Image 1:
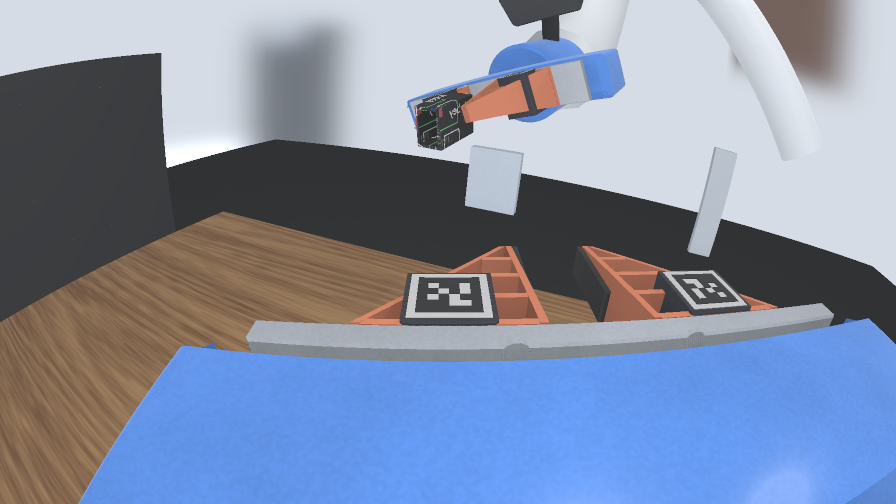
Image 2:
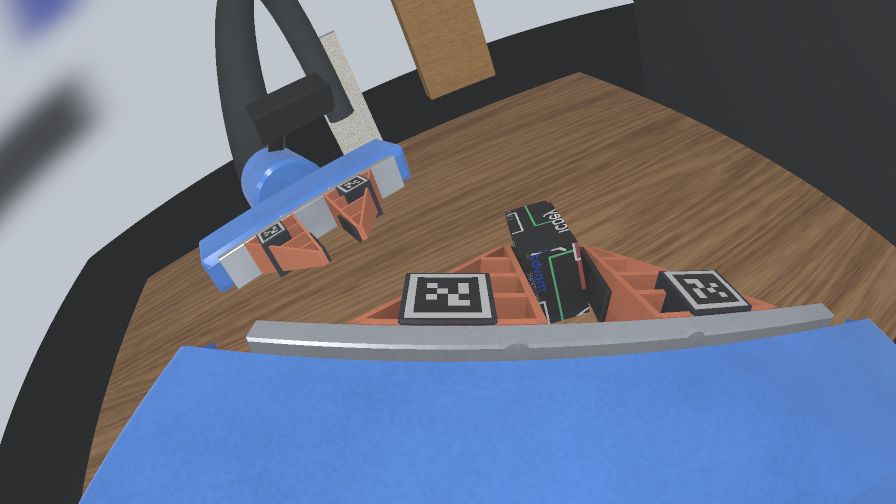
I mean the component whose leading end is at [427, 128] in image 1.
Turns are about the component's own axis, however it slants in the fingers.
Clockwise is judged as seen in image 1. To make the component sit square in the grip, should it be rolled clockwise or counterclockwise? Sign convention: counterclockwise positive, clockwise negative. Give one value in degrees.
18.2

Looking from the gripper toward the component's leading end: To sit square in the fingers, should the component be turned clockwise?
yes

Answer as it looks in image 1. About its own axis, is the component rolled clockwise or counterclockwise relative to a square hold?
clockwise

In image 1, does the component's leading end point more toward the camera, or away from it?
toward
